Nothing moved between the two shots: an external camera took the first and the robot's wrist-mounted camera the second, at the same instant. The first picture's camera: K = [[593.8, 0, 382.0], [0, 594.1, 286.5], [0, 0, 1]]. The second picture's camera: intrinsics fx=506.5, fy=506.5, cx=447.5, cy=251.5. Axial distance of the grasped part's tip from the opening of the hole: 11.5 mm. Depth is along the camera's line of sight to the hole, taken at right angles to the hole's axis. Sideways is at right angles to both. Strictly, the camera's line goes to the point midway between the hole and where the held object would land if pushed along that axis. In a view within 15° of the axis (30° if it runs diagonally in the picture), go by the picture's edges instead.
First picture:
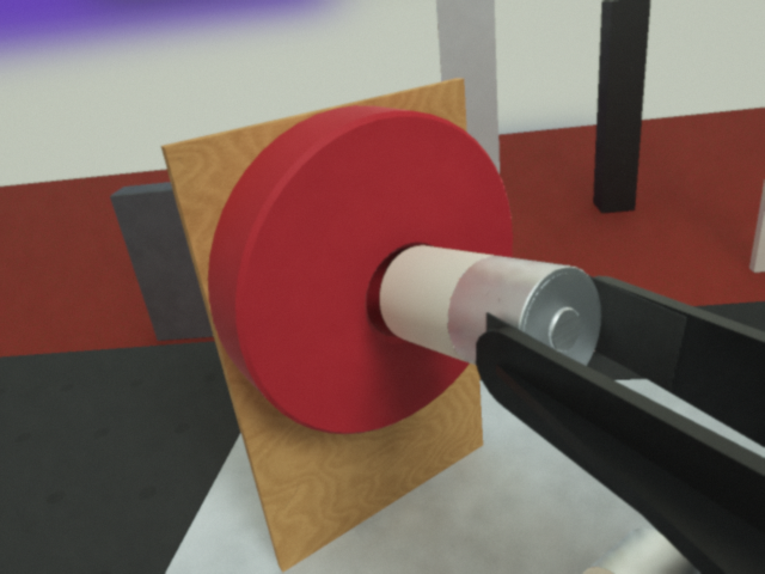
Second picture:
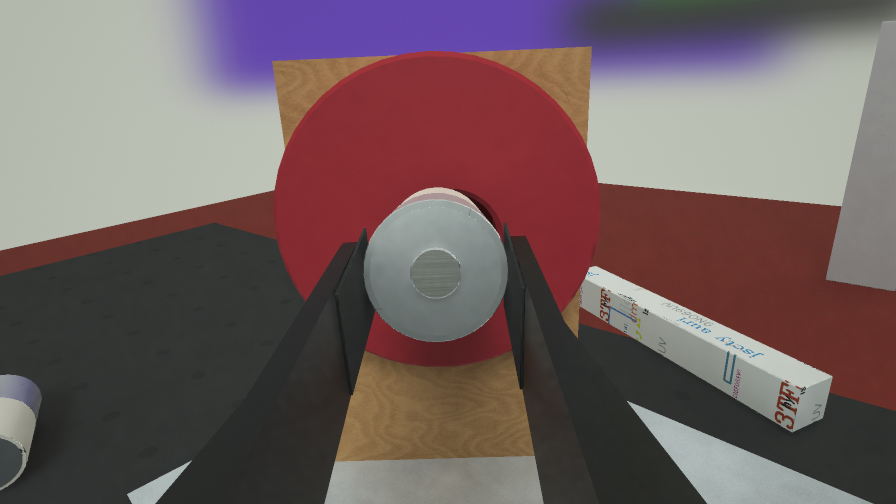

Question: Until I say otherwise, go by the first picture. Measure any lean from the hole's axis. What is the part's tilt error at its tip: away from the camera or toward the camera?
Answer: The tip is off by 5° away from the camera.

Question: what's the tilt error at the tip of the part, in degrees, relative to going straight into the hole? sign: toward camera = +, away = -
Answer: -5°

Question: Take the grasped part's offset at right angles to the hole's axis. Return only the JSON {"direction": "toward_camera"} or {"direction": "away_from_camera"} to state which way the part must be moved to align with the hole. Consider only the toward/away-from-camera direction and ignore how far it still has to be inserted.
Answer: {"direction": "away_from_camera"}

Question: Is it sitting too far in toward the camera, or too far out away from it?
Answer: Too far in toward the camera

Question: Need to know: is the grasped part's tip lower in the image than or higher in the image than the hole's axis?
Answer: higher

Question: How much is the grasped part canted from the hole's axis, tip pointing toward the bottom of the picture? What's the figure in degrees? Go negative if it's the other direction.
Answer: 8

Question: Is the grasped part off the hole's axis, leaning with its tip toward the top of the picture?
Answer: no
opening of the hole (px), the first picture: x=409, y=294
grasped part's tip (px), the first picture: x=418, y=293
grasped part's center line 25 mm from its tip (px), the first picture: x=468, y=305
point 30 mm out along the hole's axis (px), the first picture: x=464, y=322
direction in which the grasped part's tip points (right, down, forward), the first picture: [-0.57, -0.14, 0.81]
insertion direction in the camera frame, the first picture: [-0.57, -0.30, 0.76]
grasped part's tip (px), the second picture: x=438, y=235
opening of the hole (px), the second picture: x=450, y=241
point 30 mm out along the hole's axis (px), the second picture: x=450, y=270
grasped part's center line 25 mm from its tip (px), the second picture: x=437, y=247
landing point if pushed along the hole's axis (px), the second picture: x=438, y=226
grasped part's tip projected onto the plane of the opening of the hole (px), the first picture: x=399, y=283
